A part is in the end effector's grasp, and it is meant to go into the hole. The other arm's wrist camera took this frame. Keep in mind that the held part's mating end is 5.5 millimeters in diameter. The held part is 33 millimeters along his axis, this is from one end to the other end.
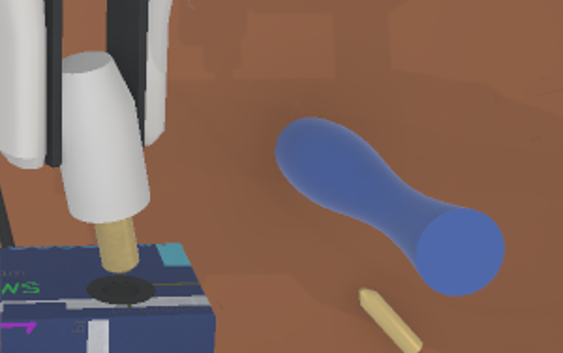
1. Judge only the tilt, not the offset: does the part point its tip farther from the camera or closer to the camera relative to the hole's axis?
Farther
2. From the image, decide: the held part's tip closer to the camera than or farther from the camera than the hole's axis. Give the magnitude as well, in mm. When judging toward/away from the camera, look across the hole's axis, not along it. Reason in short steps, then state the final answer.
Tip at [121, 266], hole at [121, 289]
Gap along the axis ≈ 3.7 mm
Pushed straight in, it lands at [121, 289]
Its miss has a component of 0.2 px farther from the camera
Scale that way ≈ 2.85 px/mm
Offset = 0.2 / 2.85 = 0.1 mm
Answer: 0.1 mm farther
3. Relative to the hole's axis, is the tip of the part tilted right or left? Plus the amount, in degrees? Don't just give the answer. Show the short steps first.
Tip at [121, 266]
30 mm back along its center line: [86, 79]
If it were straight, that would be at [126, 66]
The difference has a component of 39.3 px left
At about 7.33 px/mm, that's 39.3 / 7.33 = 5.4 mm
Its tail end leans asin(5.4 / 30) = 10° that way, so its tip points right
Answer: 10° right
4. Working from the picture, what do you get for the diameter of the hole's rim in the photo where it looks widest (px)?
39
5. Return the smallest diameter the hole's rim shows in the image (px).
16
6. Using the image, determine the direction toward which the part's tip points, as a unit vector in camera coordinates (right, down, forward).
[0.18, 0.89, 0.43]
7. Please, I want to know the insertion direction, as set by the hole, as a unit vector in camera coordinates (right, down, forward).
[-0.01, 0.95, 0.30]
